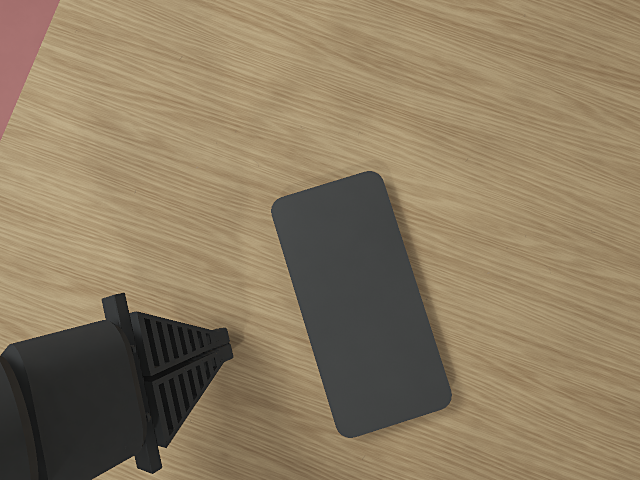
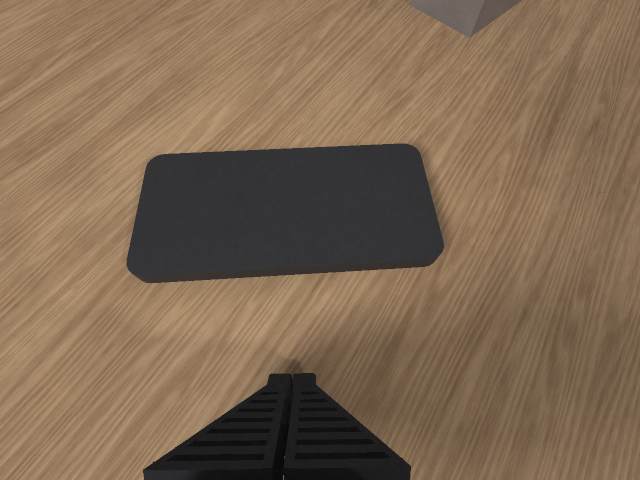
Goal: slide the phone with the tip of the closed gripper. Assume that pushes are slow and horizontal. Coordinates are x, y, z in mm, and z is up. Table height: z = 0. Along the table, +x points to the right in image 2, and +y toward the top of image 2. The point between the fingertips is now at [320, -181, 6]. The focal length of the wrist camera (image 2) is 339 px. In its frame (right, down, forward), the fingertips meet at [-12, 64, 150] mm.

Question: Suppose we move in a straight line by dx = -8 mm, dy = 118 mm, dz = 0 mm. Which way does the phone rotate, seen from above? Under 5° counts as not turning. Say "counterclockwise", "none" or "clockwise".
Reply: none
